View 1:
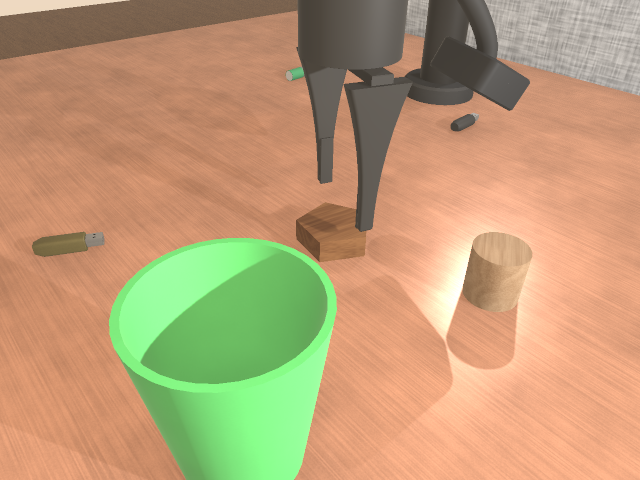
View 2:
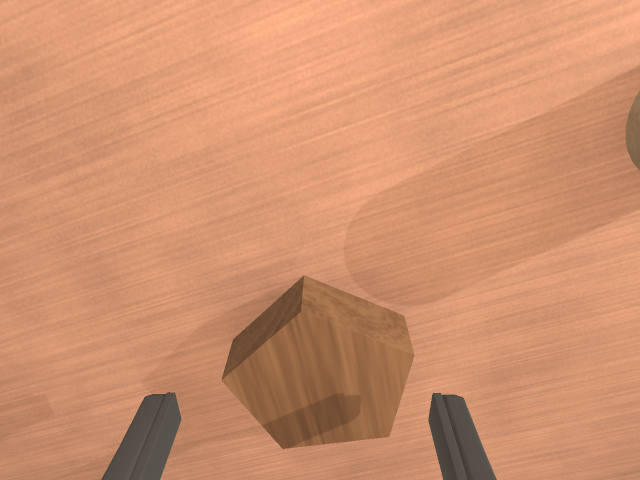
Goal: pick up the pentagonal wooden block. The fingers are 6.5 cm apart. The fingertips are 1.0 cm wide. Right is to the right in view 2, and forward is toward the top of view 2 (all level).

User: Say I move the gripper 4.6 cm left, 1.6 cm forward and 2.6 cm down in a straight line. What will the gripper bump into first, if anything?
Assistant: The pentagonal wooden block
